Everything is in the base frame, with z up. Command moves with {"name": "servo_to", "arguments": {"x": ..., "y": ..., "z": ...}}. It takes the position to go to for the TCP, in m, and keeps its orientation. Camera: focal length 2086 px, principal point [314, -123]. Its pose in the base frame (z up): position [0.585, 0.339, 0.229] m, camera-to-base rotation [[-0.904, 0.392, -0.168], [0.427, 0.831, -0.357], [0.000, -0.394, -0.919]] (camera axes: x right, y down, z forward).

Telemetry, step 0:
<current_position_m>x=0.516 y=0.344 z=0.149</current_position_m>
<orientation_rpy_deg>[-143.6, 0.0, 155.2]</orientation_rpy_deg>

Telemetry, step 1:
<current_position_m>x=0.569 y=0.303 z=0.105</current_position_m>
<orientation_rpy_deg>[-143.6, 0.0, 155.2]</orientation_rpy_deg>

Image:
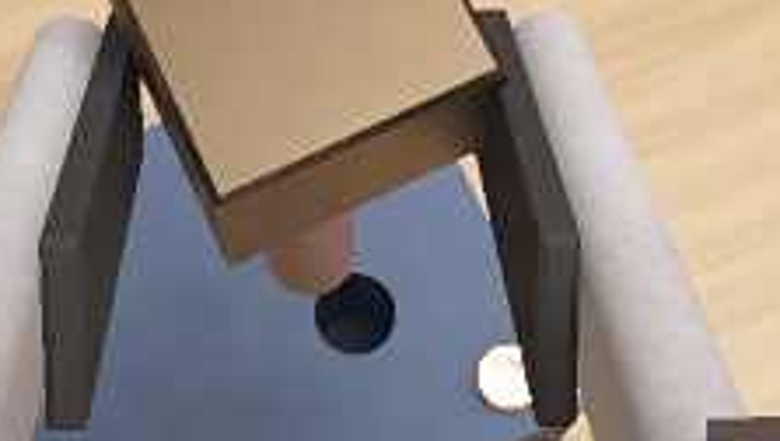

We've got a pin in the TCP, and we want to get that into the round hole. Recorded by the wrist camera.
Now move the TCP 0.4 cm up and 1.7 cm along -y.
{"name": "servo_to", "arguments": {"x": 0.569, "y": 0.286, "z": 0.109}}
